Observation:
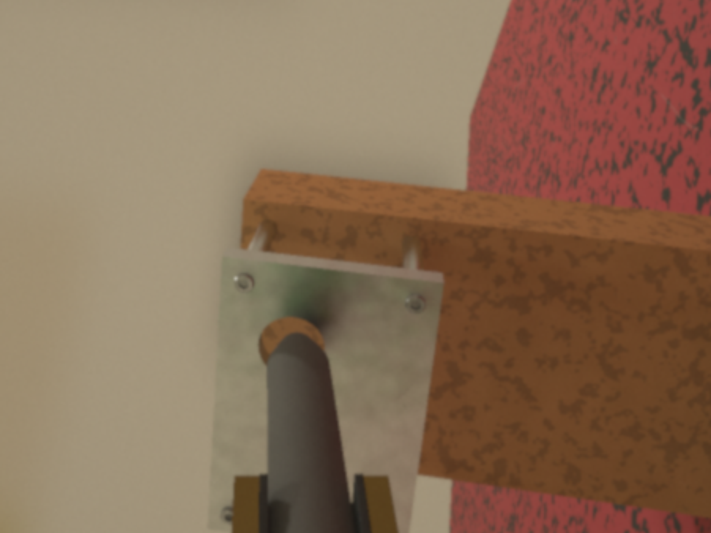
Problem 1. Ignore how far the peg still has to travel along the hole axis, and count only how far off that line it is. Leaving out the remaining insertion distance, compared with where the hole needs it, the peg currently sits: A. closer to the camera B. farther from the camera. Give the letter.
A
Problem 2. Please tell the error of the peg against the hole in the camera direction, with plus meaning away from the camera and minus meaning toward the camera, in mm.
-1 mm
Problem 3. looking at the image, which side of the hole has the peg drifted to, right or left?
right
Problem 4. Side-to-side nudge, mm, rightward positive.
-1 mm
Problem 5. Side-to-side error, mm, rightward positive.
1 mm
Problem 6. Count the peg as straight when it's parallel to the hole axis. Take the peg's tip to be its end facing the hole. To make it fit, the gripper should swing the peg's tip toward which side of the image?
Right
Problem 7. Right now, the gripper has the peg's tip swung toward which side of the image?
Left
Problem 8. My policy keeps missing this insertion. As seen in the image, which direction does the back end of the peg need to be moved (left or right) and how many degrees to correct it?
Left, 9 degrees
